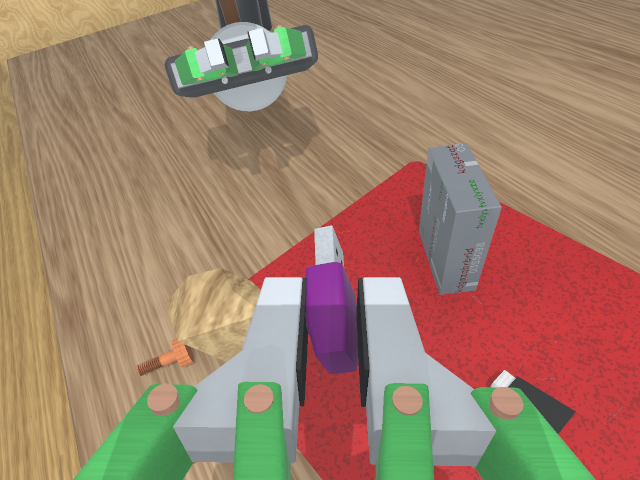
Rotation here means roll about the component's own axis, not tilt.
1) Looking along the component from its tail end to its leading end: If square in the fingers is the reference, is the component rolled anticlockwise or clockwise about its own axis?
Anticlockwise
